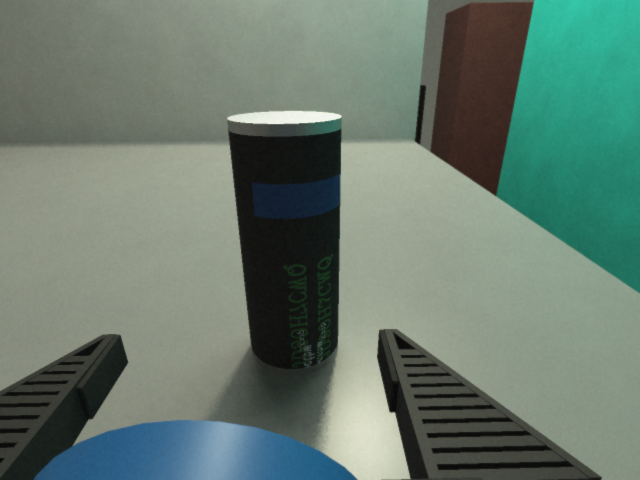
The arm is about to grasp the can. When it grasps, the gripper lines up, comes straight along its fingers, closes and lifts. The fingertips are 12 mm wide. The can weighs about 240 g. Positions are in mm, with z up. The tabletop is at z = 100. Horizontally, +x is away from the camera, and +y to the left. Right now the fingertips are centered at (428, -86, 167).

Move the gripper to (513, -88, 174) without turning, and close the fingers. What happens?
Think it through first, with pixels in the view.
Open fingertips: (201, 231) and (360, 229)
Their height above the table: 74 mm
Way in: clear.
The fingers overlap it by 31 mm from their tips.
Width at the pads: 52 mm
Once gripped, the pads press on it head-on.
Weight: about 240 g
Center of mass: (290, 245)
The pads can hold that.
Answer: It's held firmly, and lifts cleanly.
